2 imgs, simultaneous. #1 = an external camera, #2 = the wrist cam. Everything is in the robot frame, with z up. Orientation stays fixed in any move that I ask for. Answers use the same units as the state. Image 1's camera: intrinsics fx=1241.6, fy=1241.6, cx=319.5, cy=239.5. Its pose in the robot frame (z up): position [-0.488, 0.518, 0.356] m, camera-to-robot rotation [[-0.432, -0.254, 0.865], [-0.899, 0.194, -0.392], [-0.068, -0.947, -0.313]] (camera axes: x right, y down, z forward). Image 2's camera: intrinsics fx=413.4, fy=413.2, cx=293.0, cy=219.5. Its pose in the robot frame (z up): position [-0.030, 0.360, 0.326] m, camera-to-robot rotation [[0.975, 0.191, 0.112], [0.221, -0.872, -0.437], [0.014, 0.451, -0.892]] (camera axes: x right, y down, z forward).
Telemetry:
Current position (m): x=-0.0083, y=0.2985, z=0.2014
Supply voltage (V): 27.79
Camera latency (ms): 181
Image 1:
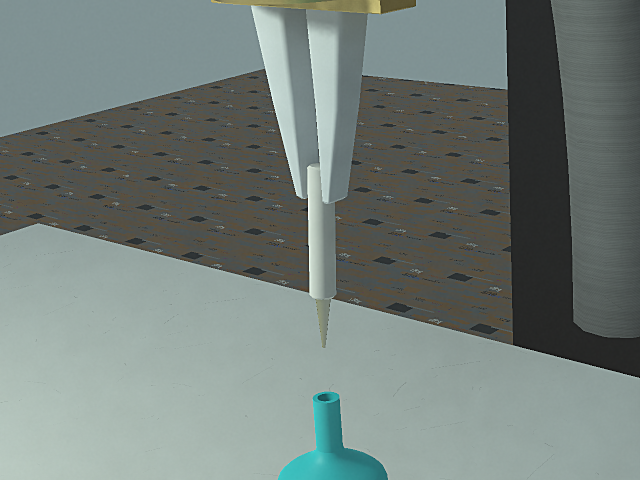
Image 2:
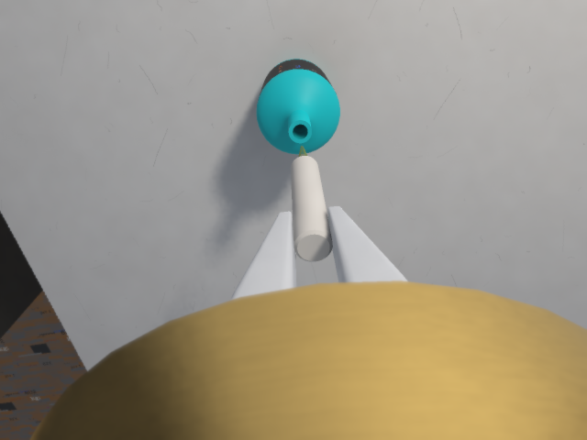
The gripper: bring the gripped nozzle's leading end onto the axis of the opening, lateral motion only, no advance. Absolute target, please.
x=-0.0086, y=0.2994, z=0.2014
